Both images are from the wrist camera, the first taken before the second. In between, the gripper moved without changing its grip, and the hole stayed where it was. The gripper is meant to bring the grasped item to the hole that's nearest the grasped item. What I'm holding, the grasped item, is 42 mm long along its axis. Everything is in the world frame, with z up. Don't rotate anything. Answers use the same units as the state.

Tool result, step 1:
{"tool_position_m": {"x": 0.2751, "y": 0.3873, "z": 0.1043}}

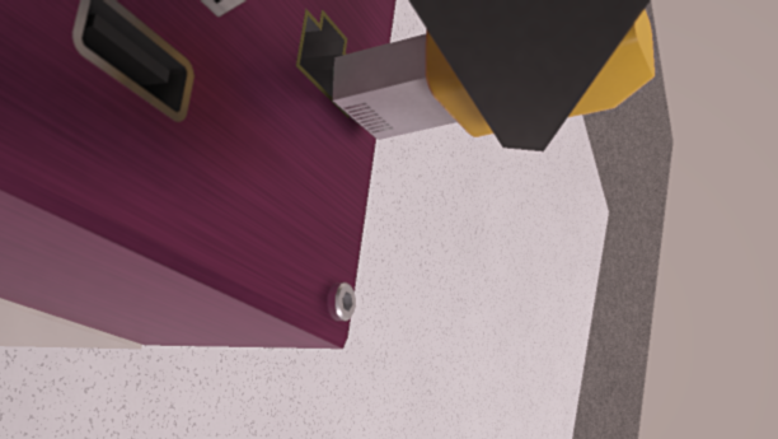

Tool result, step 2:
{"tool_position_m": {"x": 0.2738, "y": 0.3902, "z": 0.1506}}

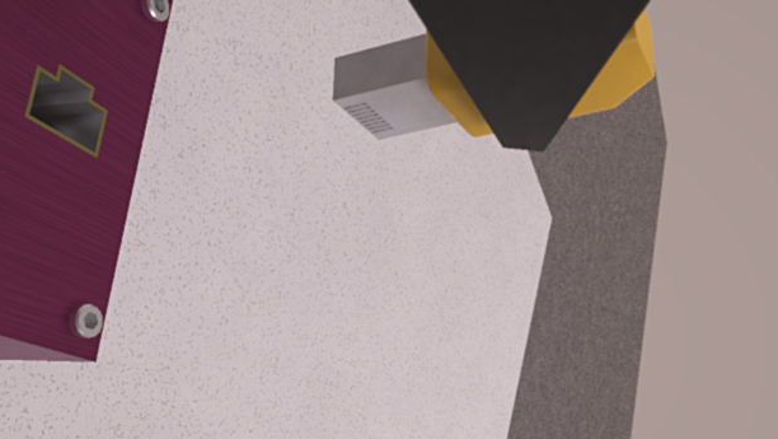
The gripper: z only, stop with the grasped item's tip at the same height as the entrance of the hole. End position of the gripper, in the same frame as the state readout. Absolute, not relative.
{"x": 0.2738, "y": 0.3902, "z": 0.1034}

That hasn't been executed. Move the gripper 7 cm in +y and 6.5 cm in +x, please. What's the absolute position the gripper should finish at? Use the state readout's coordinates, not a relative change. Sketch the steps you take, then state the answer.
Now at {"x": 0.2738, "y": 0.3902, "z": 0.1506}
Move by {"x": 0.0650, "y": 0.0700, "z": 0.0000}
x: 0.2738 + 0.0650 = 0.3388
y: 0.3902 + 0.0700 = 0.4602
z: 0.1506 + 0.0000 = 0.1506
Answer: {"x": 0.3388, "y": 0.4602, "z": 0.1506}
